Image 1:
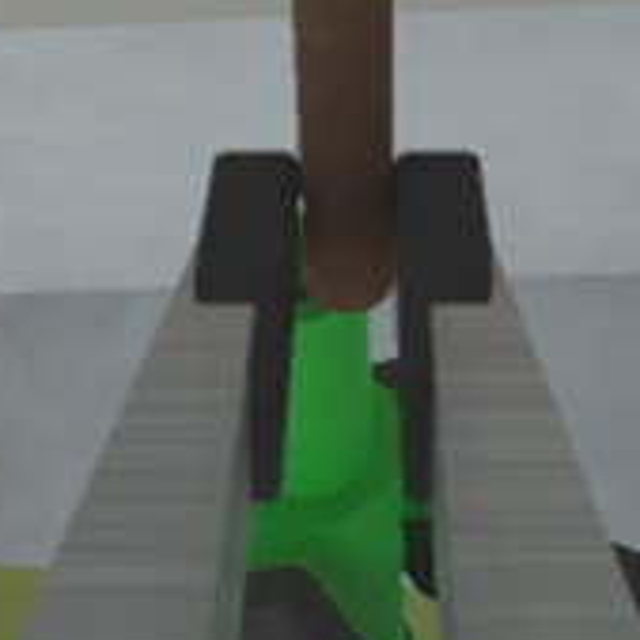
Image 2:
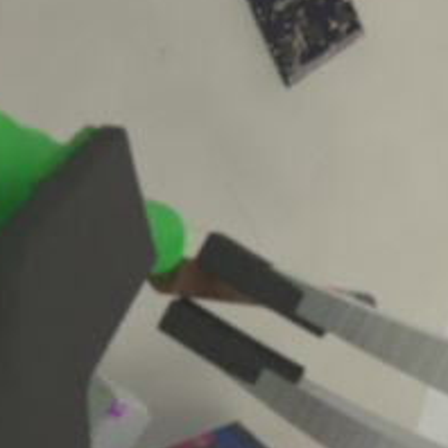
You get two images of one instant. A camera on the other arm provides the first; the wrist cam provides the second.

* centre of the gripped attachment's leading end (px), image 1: (296, 264)
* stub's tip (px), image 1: (349, 283)
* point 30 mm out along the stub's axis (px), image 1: (354, 499)
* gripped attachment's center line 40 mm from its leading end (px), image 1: (312, 532)
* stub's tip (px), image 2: (163, 272)
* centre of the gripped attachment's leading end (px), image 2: (155, 237)
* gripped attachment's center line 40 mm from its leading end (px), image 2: (25, 197)
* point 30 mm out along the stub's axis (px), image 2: (75, 253)
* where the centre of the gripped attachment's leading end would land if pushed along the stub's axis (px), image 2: (159, 239)
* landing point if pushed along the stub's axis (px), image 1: (295, 250)

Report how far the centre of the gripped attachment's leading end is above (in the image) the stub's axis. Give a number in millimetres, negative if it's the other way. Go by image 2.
6.1

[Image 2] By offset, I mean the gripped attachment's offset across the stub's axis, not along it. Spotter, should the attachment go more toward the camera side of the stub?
Yes

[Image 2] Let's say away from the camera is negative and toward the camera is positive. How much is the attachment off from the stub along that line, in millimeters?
-2.0 mm

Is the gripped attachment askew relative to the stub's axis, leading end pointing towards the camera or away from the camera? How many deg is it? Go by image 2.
towards, 1°
